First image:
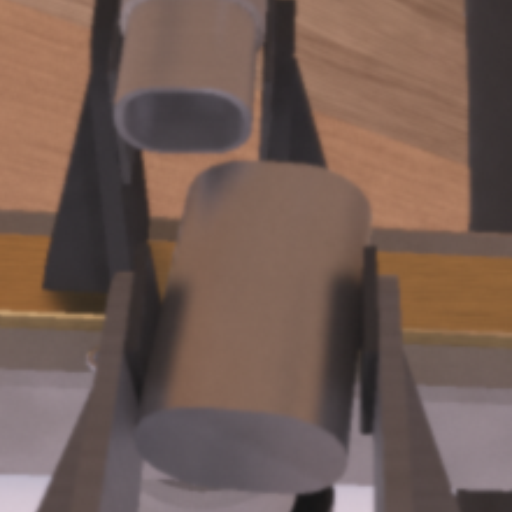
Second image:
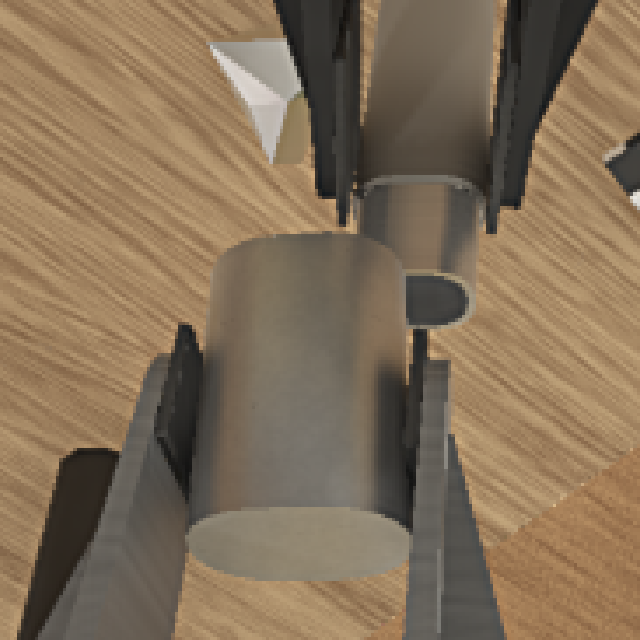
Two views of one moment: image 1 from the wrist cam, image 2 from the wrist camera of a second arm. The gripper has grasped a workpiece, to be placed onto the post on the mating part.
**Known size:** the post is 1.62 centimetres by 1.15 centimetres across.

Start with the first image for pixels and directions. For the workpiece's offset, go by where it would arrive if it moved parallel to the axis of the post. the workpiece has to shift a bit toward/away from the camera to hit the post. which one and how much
toward, 8.5 mm

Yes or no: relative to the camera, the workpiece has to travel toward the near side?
Yes

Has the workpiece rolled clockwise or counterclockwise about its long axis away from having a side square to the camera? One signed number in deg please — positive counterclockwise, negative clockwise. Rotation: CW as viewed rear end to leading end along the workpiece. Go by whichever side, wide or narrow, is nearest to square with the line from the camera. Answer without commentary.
7

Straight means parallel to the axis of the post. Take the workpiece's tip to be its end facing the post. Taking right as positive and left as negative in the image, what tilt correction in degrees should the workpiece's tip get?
-6°

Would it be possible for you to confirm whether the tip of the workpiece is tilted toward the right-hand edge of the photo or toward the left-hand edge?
It is tilted toward the right-hand edge.

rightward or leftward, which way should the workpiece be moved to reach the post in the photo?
leftward

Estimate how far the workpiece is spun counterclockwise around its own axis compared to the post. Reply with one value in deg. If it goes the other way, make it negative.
0

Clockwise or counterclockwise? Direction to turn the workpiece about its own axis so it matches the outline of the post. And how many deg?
0°

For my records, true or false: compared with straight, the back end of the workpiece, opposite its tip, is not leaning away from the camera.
True

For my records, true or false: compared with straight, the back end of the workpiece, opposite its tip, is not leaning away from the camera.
True

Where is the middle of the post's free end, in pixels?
(183, 121)

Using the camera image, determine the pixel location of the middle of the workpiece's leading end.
(279, 210)

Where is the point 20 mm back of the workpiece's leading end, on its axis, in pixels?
(257, 346)

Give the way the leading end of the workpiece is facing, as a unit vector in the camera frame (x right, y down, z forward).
[0.09, -0.81, 0.59]

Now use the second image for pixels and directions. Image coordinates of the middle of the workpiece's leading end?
(308, 282)

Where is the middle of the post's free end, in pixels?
(410, 301)

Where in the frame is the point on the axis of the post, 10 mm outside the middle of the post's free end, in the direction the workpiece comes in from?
(404, 365)

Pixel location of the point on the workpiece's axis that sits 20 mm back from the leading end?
(303, 430)

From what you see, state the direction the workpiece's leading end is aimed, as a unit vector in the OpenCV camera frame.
[0.03, -0.85, 0.52]

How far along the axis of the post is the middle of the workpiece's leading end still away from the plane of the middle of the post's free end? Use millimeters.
5.4 mm

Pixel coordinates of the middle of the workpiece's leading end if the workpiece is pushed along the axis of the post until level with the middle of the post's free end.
(313, 247)

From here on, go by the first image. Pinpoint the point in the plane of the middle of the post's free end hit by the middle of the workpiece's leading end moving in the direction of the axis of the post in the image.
(281, 175)
